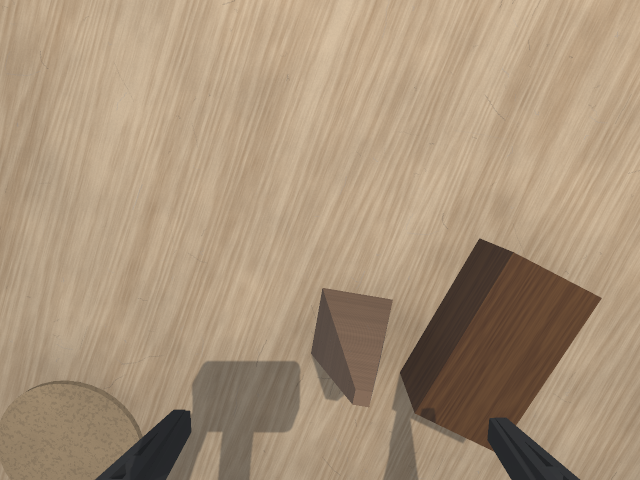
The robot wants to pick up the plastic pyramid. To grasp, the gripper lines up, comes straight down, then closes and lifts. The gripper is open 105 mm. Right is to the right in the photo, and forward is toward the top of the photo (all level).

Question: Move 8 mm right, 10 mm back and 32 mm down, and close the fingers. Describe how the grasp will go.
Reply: It's held firmly, and lifts cleanly.
